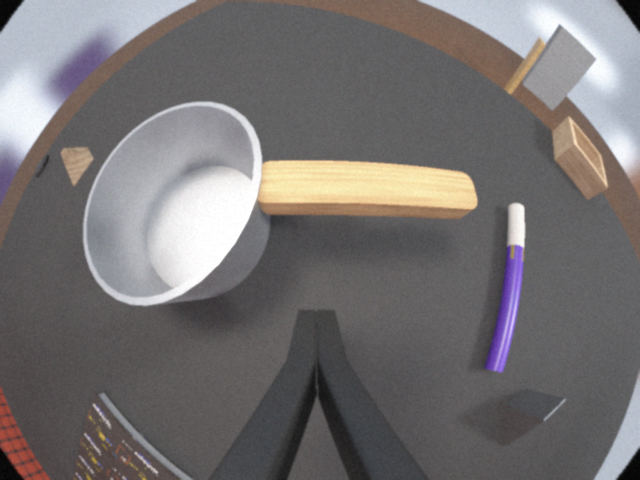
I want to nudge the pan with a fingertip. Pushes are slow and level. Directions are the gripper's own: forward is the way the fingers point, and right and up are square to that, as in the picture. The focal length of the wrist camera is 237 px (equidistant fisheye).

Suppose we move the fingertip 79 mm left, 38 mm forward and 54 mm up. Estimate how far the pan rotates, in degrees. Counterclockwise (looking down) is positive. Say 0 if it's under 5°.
0

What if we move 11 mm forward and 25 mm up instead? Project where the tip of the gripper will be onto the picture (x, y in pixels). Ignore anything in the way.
(316, 267)

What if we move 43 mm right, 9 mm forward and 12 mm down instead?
(402, 333)
